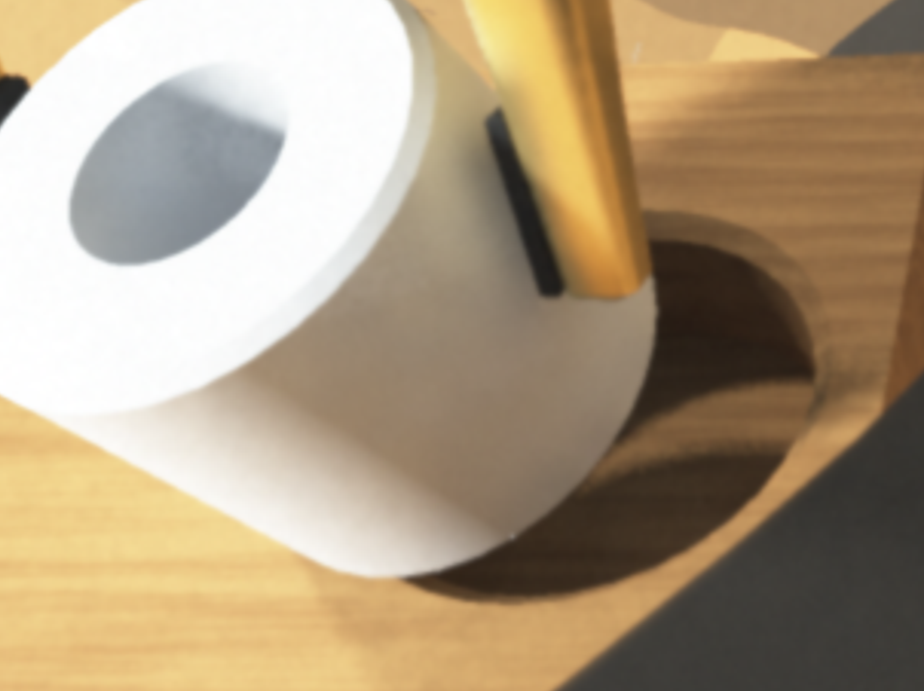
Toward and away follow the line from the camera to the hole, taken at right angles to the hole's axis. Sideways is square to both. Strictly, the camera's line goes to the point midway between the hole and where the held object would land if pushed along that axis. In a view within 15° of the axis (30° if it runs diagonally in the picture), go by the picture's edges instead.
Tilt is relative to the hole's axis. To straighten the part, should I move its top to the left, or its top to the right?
Top to the right

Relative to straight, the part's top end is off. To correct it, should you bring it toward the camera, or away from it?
away

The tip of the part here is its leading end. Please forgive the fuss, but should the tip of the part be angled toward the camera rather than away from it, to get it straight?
Yes

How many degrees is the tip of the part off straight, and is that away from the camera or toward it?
4°, away from the camera

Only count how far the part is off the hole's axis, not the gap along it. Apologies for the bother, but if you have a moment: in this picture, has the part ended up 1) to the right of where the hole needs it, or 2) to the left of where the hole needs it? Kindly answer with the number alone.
2
